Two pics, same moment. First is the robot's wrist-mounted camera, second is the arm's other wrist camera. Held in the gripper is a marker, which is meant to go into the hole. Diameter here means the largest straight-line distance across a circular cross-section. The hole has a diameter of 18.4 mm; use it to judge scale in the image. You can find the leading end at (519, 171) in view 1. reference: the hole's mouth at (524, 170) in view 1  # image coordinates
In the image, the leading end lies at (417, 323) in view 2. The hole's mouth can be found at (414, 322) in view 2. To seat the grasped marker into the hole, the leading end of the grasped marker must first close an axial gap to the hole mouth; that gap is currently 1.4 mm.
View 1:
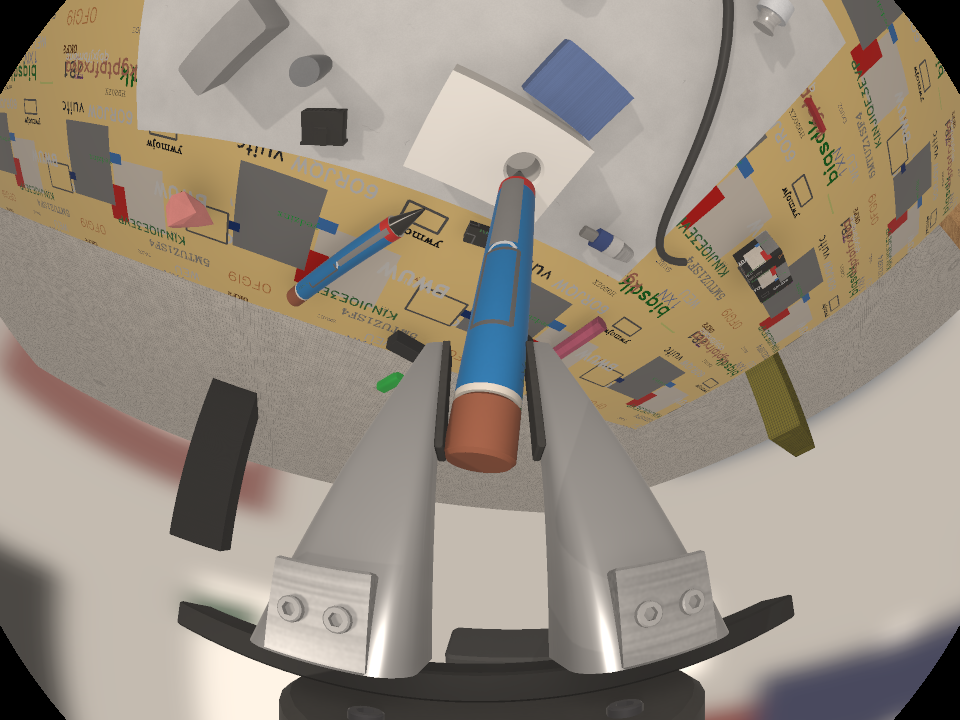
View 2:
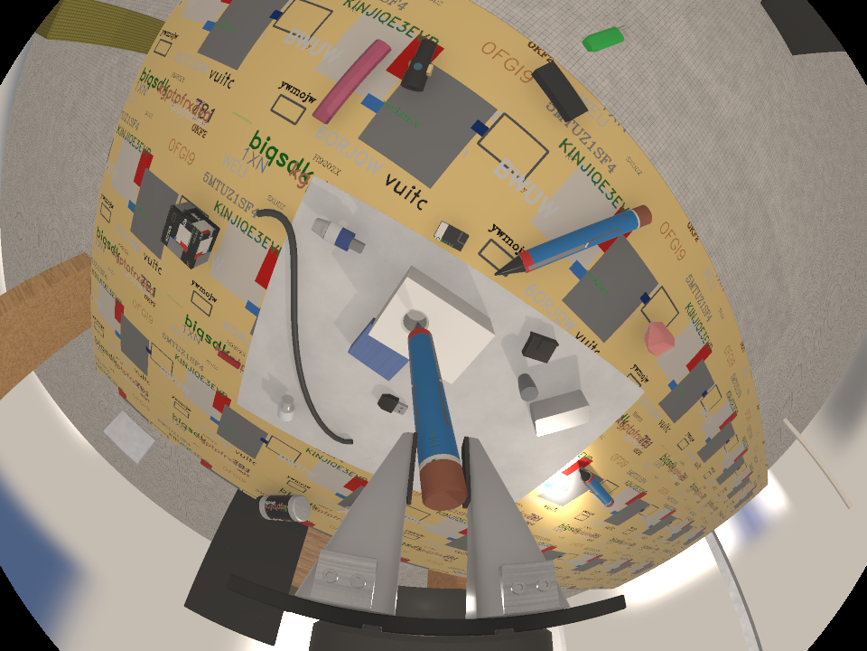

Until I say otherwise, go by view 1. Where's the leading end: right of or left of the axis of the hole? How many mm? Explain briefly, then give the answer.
Leading end at (519, 171), hole at (524, 170)
Gap along the axis ≈ 1.4 mm
Pushed straight in, it lands at (519, 170)
Its miss has a component of 4.6 px left
Scale that way ≈ 1.89 px/mm
Offset = 4.6 / 1.89 = 2.4 mm
Answer: left, 2.4 mm
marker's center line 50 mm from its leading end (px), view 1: (513, 220)
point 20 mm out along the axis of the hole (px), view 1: (528, 186)
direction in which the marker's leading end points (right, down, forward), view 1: [0.14, -0.82, 0.56]
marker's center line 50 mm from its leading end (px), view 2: (423, 359)
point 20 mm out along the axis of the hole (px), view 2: (412, 334)
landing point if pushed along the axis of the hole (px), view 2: (417, 322)
